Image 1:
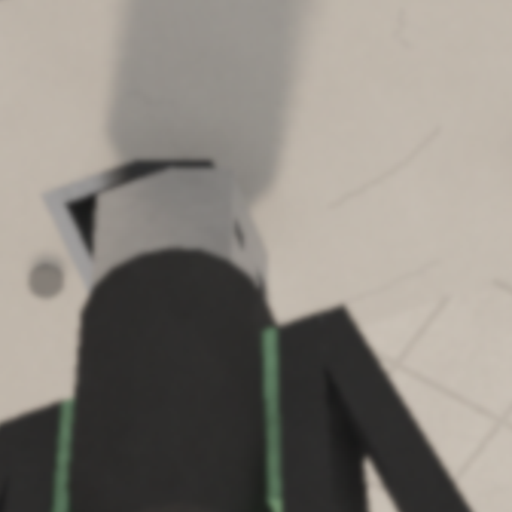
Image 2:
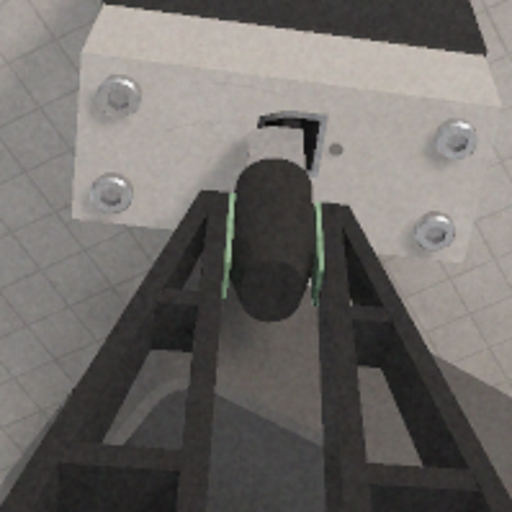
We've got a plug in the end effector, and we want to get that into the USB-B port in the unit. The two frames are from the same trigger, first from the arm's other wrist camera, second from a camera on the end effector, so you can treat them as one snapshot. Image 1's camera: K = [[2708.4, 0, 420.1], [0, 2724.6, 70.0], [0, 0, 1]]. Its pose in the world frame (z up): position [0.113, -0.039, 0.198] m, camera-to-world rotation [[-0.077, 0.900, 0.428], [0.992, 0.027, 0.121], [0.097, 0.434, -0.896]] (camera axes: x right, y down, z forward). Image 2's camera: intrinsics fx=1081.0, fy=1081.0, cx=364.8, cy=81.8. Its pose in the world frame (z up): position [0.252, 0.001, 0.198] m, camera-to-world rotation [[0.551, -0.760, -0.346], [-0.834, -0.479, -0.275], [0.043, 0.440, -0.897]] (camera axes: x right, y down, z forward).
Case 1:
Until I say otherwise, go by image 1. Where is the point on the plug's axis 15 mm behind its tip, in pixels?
[185, 378]
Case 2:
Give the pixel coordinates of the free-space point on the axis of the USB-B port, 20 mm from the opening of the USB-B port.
[159, 439]
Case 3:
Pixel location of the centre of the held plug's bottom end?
[187, 229]
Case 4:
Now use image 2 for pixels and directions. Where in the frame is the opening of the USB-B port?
[289, 142]
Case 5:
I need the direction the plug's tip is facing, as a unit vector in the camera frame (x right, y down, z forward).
[-0.07, -0.44, 0.89]
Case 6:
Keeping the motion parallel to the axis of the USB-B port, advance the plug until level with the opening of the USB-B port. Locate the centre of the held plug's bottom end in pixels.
[273, 145]
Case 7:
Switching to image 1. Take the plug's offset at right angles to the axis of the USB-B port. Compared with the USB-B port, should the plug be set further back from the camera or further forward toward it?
Further back
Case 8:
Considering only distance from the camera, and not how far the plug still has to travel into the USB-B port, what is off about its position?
It is too close to the camera
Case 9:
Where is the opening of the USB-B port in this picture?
[155, 240]
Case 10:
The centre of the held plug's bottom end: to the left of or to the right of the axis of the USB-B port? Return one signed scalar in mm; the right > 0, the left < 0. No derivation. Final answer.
+1.8
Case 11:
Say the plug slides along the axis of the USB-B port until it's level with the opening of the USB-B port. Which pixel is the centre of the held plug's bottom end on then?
[186, 216]
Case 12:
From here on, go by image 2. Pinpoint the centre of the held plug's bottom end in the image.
[273, 150]
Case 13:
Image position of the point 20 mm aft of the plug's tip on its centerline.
[272, 232]
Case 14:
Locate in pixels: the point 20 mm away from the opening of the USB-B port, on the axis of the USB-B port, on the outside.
[286, 222]
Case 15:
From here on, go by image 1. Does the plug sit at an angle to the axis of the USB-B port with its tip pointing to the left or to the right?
right
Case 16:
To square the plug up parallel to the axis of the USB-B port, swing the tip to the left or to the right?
left
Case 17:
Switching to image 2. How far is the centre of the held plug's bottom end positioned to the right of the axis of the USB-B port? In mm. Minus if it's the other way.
-2.2
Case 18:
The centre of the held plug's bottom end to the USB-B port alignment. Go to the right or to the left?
right
